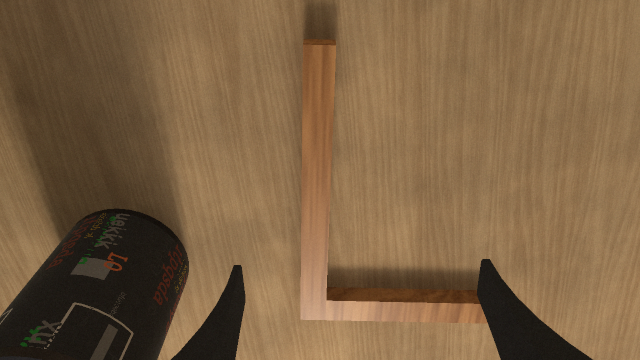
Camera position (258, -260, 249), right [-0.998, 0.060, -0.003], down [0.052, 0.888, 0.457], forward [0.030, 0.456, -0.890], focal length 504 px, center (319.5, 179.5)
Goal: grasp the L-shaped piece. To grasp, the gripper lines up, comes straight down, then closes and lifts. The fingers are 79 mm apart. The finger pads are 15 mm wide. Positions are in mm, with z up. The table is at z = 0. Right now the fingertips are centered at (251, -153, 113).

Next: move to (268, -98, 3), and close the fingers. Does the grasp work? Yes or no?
Yes

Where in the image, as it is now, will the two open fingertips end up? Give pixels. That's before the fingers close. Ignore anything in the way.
(252, 238) and (388, 234)
